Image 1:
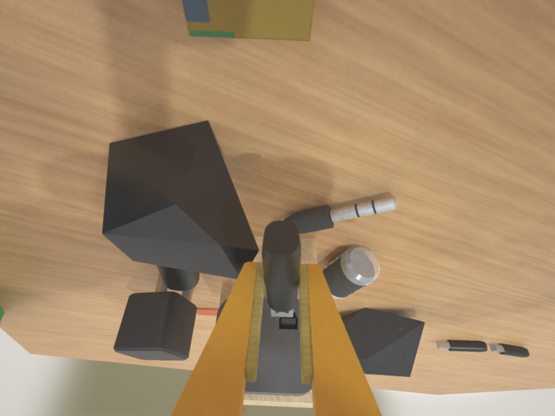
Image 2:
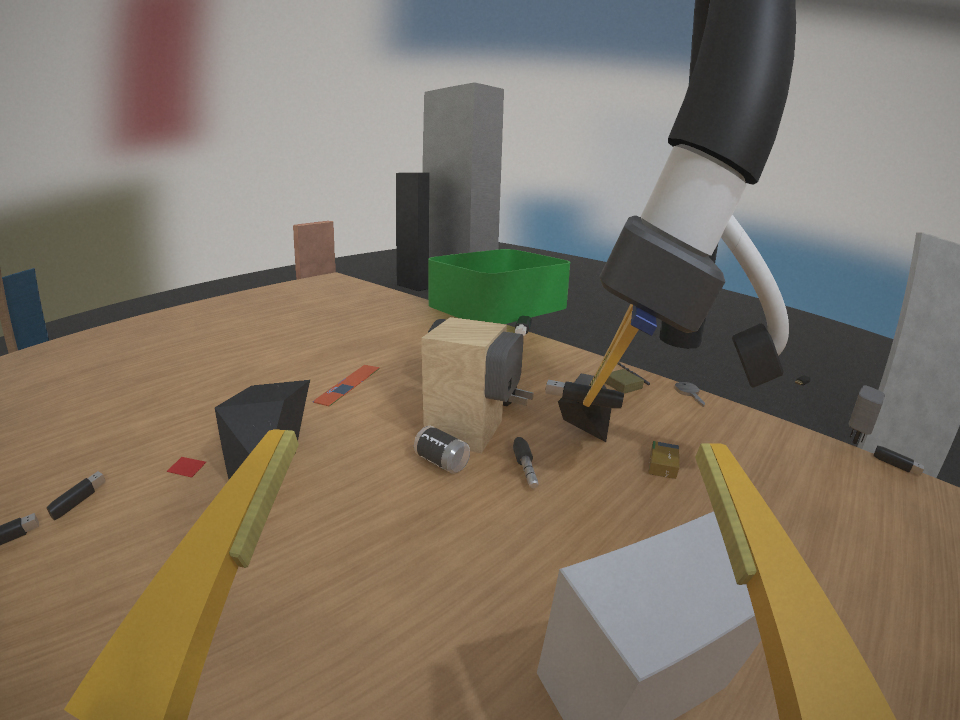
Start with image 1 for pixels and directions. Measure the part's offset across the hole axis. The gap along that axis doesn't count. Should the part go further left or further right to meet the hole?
right
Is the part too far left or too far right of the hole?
left
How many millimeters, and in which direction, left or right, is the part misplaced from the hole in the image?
2.9 mm, left
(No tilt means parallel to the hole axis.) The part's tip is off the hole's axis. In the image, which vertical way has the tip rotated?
Down
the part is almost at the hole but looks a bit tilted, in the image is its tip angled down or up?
its tip is angled down.
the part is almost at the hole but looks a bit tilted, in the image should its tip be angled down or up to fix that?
its tip should be angled up.
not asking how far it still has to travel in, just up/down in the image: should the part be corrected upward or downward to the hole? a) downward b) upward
b
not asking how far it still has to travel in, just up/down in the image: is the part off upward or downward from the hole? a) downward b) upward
a
